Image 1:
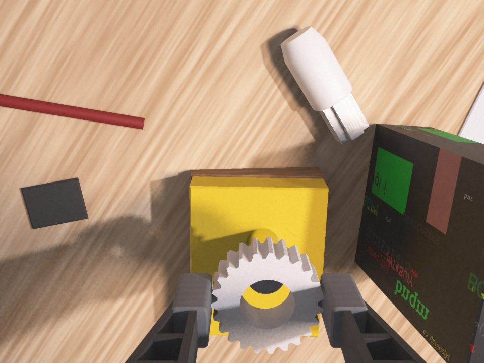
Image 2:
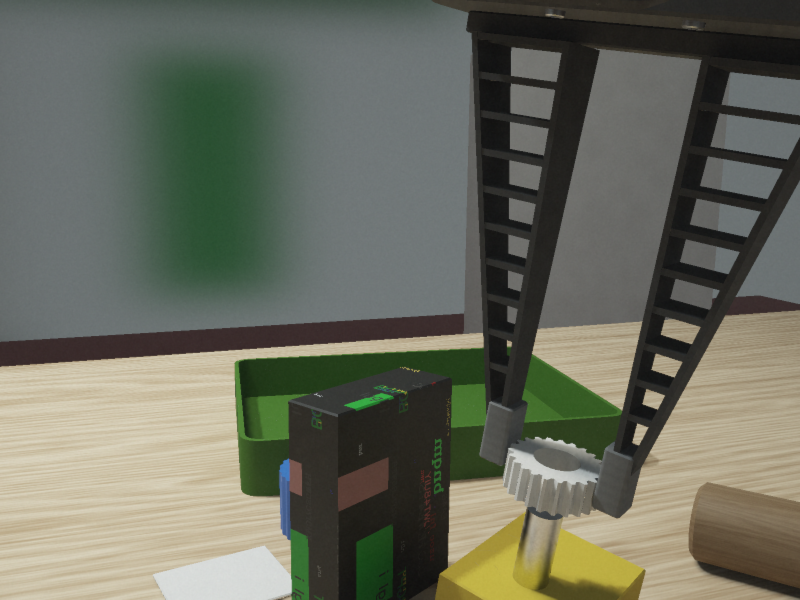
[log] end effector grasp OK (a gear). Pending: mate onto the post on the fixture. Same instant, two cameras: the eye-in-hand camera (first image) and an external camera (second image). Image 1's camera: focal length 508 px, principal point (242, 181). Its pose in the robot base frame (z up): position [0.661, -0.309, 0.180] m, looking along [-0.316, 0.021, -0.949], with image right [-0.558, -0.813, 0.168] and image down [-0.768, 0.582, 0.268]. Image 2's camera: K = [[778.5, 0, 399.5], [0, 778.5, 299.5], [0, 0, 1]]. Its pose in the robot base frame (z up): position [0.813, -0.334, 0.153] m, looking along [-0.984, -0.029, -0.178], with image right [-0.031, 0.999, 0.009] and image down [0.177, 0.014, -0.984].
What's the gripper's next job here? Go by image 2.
It's lined up and straight, so push it straight on.
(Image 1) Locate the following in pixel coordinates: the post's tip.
(265, 276)
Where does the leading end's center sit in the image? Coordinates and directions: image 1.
(265, 285)
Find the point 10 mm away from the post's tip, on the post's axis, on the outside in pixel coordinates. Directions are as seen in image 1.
(267, 293)
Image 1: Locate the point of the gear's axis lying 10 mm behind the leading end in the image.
(267, 303)
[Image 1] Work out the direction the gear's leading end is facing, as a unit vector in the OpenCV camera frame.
[-0.01, -0.27, 0.96]
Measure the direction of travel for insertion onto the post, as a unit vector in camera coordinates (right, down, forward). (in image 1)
[0.00, -0.27, 0.96]
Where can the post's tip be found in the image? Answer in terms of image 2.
(545, 509)
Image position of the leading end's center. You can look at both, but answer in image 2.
(550, 490)
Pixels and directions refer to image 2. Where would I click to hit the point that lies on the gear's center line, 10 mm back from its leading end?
(556, 461)
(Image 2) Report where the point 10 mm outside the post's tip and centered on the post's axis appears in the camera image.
(551, 480)
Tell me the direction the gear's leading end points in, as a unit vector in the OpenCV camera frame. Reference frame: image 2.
[-0.14, 0.95, 0.27]
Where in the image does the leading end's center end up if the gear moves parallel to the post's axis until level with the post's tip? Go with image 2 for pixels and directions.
(545, 511)
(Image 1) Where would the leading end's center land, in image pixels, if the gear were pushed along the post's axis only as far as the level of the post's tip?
(264, 274)
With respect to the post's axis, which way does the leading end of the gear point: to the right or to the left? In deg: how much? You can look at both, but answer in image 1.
0 degrees
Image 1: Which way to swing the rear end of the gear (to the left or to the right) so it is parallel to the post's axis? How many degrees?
0 degrees
